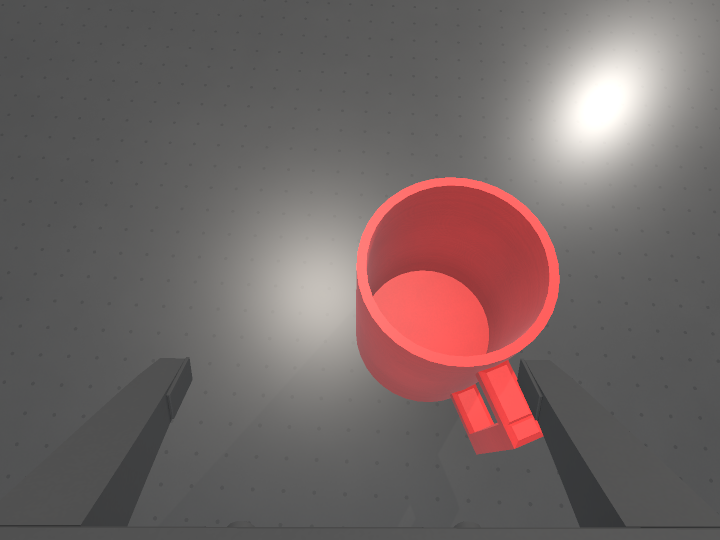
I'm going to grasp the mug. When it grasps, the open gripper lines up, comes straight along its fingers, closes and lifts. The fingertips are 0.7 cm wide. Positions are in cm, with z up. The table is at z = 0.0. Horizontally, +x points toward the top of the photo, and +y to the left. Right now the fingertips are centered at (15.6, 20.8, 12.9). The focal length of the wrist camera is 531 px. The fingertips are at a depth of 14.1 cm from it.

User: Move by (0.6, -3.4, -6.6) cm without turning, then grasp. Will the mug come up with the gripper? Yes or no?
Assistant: Yes
